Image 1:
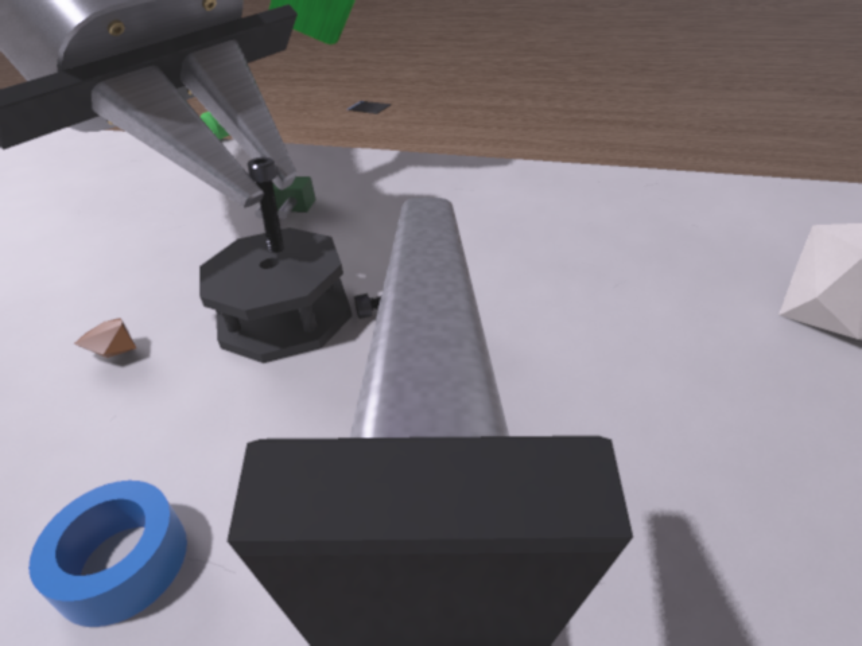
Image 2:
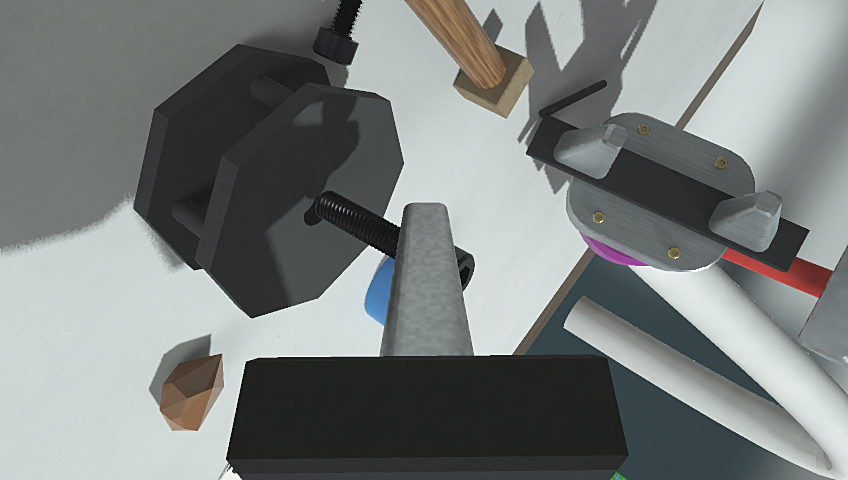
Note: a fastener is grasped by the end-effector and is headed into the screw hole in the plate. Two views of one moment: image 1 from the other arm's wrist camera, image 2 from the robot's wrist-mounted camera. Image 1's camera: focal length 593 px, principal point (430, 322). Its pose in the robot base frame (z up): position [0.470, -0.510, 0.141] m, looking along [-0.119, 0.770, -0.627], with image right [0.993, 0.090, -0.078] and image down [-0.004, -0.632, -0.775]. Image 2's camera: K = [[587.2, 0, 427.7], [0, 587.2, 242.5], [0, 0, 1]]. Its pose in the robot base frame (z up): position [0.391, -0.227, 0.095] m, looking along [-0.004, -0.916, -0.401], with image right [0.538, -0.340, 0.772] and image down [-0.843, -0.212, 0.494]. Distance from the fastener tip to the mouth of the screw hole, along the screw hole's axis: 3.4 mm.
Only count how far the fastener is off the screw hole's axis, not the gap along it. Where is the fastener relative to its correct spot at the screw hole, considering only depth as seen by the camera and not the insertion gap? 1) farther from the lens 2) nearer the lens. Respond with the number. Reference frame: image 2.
2

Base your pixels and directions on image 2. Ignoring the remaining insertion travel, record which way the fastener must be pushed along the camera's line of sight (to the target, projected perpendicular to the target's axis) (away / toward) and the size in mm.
Away, 4 mm

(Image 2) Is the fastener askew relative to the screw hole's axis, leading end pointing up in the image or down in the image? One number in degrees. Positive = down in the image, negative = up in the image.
4

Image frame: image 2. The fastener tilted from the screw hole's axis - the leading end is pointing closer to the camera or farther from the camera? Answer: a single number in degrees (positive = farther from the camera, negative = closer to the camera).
4
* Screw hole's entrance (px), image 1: (269, 263)
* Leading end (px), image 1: (276, 249)
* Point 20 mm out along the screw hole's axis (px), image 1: (255, 215)
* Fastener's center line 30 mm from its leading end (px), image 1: (262, 172)
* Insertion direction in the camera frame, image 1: [0.08, 0.78, 0.63]
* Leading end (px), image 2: (324, 203)
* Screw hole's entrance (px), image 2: (317, 210)
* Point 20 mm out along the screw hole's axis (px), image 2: (388, 258)
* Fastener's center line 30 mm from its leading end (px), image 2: (443, 268)
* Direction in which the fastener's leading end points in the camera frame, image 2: [-0.79, -0.42, 0.45]
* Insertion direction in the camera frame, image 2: [-0.77, -0.49, 0.40]
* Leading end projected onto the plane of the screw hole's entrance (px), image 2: (313, 195)
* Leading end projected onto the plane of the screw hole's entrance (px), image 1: (278, 257)

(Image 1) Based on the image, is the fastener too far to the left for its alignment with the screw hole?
No

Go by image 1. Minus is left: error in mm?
4 mm
